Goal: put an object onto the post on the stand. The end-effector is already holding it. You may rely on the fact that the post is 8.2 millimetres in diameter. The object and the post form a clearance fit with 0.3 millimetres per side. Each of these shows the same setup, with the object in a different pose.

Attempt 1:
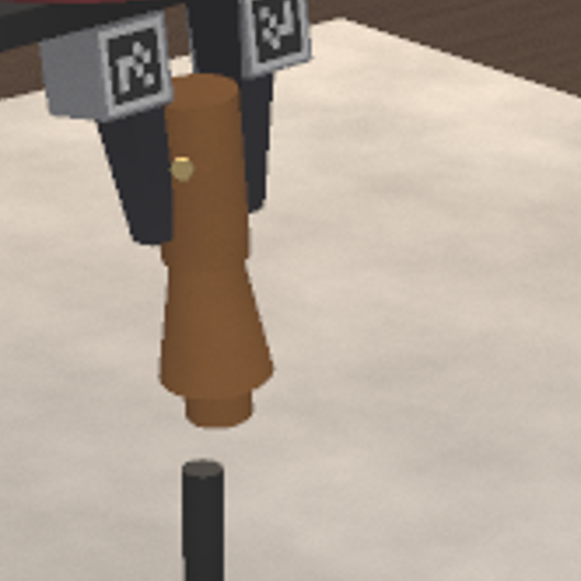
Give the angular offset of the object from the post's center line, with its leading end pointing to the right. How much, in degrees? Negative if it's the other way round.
4

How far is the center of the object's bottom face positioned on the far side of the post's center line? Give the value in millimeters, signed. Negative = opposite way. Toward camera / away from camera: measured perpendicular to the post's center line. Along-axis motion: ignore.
4

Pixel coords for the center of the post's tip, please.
(202, 468)

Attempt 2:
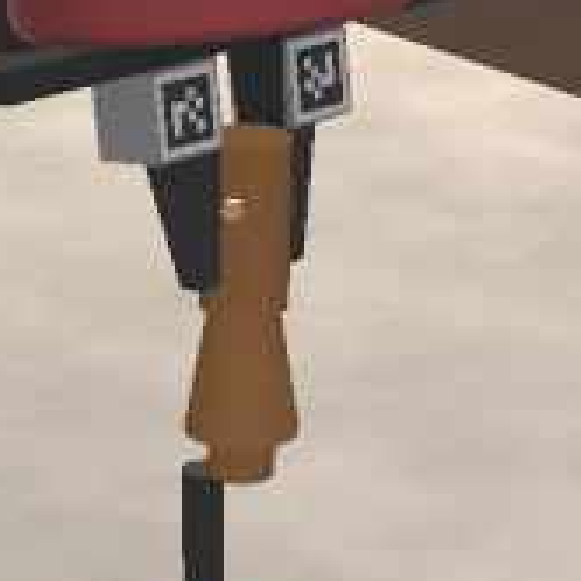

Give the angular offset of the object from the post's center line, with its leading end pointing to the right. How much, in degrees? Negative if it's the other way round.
-1

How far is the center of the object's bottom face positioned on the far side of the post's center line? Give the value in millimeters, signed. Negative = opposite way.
-4

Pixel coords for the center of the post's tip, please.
(202, 468)

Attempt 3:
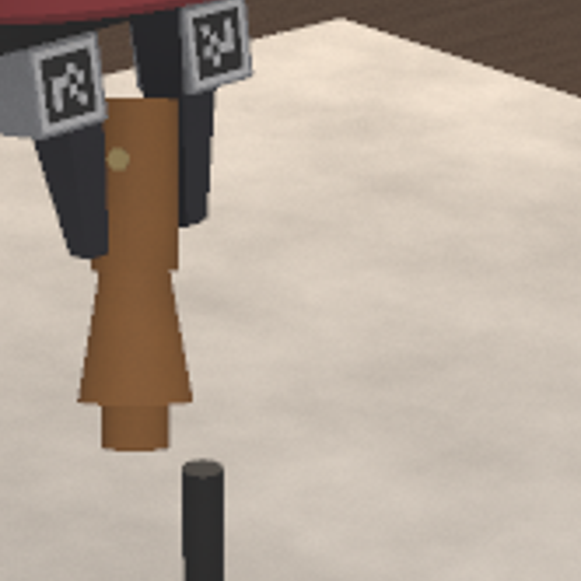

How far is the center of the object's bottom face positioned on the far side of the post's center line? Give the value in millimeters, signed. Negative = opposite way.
0

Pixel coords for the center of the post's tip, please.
(202, 468)

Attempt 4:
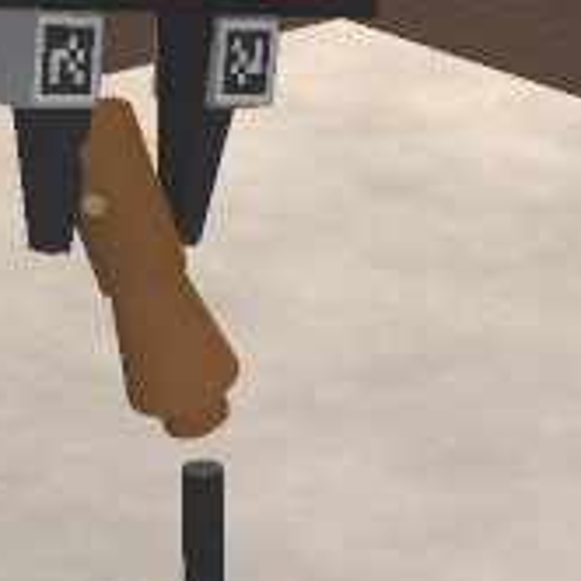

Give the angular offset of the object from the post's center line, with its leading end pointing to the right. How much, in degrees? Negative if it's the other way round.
17

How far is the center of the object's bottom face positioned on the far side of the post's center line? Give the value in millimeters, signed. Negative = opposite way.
-4

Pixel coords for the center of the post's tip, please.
(202, 468)

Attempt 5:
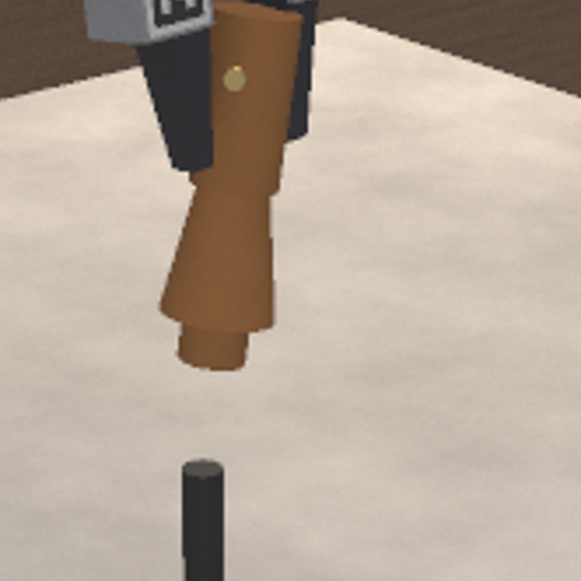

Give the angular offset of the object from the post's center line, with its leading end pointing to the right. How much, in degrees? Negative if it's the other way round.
-7

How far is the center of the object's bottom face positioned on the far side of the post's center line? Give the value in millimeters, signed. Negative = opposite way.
-1

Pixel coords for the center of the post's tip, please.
(202, 468)
